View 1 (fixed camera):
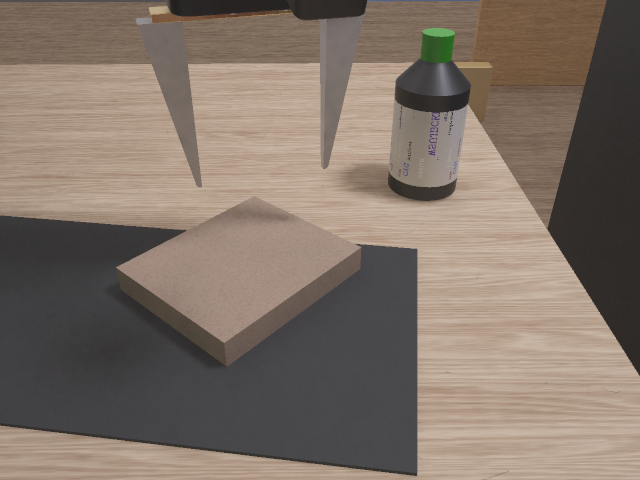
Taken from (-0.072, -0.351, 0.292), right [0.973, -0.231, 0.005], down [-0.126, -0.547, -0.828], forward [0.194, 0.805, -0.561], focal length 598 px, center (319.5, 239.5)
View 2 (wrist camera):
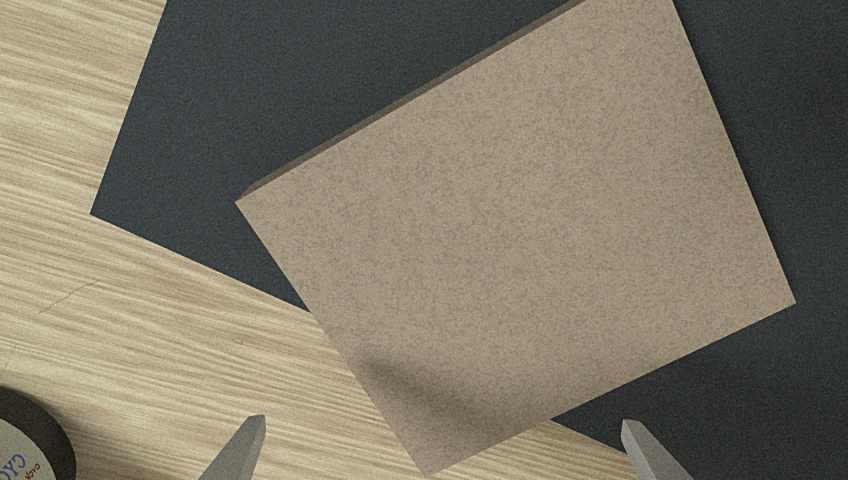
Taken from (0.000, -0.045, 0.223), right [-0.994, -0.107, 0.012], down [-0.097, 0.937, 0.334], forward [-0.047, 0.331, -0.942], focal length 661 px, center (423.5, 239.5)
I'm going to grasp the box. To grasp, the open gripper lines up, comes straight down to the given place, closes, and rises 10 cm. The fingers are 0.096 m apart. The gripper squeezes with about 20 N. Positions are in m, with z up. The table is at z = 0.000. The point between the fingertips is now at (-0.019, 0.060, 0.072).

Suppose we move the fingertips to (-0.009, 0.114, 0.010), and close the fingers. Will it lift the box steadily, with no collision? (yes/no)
no

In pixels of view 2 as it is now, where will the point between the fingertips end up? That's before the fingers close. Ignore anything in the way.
(396, 443)
